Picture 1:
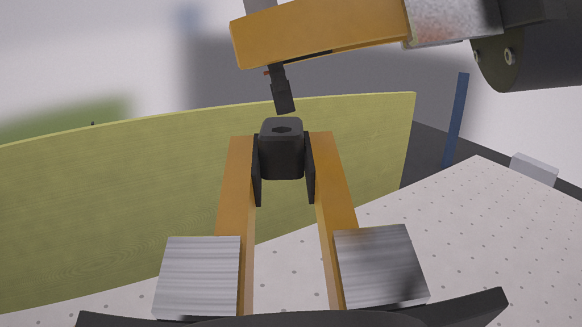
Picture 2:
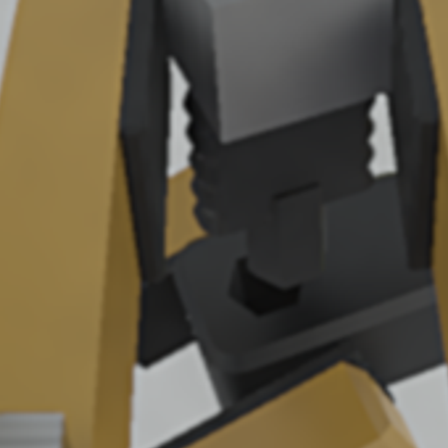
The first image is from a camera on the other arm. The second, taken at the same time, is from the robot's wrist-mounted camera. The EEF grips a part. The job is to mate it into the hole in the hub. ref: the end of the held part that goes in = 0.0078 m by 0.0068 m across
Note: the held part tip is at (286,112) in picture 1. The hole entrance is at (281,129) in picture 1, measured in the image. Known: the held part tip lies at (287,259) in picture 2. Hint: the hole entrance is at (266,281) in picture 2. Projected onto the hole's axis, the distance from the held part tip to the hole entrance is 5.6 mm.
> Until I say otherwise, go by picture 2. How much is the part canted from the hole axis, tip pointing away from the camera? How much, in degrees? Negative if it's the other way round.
-13
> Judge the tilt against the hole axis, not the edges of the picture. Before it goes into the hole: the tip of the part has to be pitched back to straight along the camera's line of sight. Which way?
Away from the lens
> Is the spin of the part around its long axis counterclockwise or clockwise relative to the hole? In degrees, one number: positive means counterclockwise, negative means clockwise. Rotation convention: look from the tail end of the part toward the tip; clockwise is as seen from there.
+5
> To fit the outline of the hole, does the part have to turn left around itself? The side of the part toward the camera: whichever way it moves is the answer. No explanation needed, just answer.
Yes
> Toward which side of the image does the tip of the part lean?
Left
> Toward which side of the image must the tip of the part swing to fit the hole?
Right
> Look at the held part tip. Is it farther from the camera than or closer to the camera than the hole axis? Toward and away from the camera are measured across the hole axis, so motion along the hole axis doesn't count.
Closer
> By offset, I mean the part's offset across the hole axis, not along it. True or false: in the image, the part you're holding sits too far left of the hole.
False
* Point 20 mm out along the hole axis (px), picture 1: (279,74)
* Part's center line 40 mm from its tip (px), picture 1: (260,6)
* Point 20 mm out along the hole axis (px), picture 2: (241,166)
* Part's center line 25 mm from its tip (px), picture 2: (278,46)
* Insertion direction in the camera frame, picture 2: [0.08, 0.60, 0.80]
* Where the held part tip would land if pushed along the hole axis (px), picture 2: (293,288)
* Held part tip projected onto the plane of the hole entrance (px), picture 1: (286,127)
